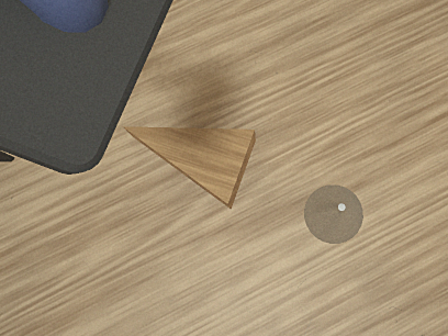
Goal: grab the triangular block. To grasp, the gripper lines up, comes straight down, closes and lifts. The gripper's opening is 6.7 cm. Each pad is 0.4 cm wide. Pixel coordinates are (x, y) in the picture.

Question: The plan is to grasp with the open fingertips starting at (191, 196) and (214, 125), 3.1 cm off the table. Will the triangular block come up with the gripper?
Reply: Yes
